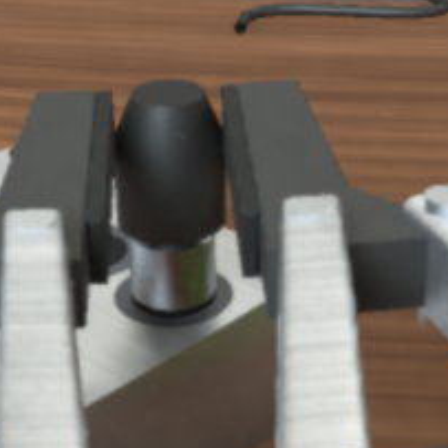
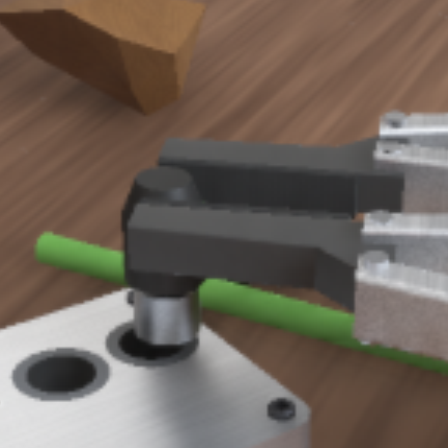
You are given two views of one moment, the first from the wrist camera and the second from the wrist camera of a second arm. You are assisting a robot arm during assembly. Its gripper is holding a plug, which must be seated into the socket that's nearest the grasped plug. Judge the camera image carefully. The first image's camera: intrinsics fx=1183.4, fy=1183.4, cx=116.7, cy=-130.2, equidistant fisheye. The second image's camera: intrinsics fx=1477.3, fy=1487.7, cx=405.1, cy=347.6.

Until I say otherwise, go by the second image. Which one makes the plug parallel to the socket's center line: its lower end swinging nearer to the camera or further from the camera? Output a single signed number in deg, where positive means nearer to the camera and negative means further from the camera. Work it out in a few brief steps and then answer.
If it were straight, the plug would be seen about 58° from end-on
It's seen about 59° from end-on
Its rear end leans 59 - 58 = 1° further from the camera, so its lower end points nearer to the camera
=> -1
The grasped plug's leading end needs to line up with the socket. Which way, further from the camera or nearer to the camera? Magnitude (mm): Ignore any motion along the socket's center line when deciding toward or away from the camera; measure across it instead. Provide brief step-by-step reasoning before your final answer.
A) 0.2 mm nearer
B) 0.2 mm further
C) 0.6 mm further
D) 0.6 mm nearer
The second image: lower end at (167, 336), socket at (152, 341)
The first image: lower end at (173, 297), socket at (173, 294)
Let g be the gap along the axis, d the offset away from the second image's camera, and s the offset to the right in the second image
s ≈ 3.1 mm
In the second image it looks 0.9 mm out along the axis: 0.85 g + 0.53 d = 0.9
In the first image it looks 0.0 mm across the axis (right is positive): 0.98 d + 0.2 s = 0.0
Solving: g = 1.5 mm, d = -0.6 mm
=> C
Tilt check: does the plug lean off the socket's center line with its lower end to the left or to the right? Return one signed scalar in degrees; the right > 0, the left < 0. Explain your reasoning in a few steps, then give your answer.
Lower end at (167, 336)
30 mm back along its center line: (164, 200)
If it were straight, that would be at (163, 200)
The difference has a component of 0.4 px to the right
At about 5.35 px/mm, that's 0.4 / 5.35 = 0.1 mm
Its rear end leans asin(0.1 / 30) = 0° that way
=> 0
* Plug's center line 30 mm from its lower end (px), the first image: (168, 121)
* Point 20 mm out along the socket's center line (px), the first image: (168, 182)
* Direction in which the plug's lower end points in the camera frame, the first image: [0.04, 0.98, 0.21]
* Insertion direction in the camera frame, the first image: [0.06, 0.98, 0.21]
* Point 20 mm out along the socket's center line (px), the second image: (149, 253)
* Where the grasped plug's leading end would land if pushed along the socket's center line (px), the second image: (167, 343)
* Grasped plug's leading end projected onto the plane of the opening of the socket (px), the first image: (174, 305)
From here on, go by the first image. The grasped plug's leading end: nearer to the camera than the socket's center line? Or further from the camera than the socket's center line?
Nearer
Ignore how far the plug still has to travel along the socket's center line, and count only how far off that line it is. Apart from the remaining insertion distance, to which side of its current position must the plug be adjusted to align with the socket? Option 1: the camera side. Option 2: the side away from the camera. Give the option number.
2
